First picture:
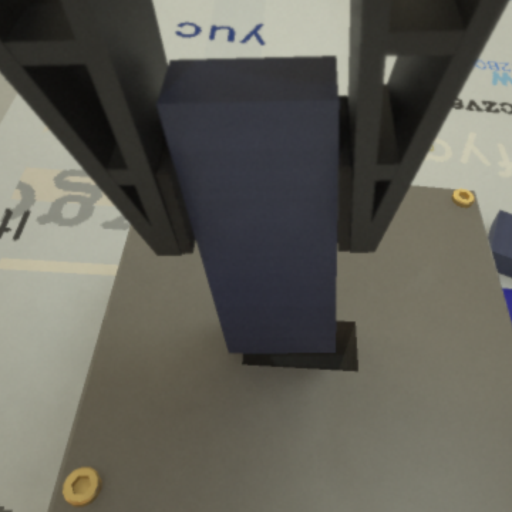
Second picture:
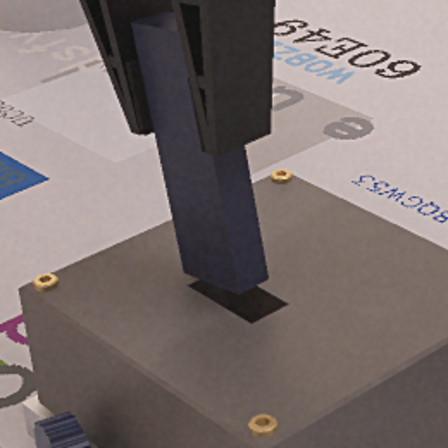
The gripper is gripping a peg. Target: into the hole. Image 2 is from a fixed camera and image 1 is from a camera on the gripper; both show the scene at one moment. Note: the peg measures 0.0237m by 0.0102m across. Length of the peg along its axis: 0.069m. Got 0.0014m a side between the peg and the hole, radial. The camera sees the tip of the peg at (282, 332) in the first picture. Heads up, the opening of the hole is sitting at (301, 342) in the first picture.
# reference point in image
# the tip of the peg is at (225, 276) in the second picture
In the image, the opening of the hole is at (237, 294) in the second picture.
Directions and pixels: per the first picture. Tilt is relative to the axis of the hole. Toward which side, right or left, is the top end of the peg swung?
left
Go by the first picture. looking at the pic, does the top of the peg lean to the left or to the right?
left
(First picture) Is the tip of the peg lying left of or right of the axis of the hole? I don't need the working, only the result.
left
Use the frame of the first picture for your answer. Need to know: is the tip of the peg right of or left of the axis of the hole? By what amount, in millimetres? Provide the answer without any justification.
left, 4.6 mm
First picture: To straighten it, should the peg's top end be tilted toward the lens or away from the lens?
Away from the lens, 2 degrees.
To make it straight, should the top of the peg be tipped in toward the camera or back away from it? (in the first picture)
It should be tipped 2 degrees back away from the camera.
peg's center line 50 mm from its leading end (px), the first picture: (262, 176)
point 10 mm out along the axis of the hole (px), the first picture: (306, 319)
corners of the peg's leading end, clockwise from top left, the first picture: (233, 313), (334, 312), (335, 352), (228, 353)
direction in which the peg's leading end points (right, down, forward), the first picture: [0.03, 0.67, 0.74]
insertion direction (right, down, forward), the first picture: [-0.12, 0.67, 0.73]
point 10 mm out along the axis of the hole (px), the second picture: (235, 262)
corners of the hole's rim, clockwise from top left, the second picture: (187, 285), (224, 267), (289, 304), (251, 323)
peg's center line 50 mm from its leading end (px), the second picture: (190, 95)
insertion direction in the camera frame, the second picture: [0.02, 0.82, 0.57]
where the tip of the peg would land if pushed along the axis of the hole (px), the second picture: (226, 288)
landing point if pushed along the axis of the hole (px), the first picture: (281, 340)
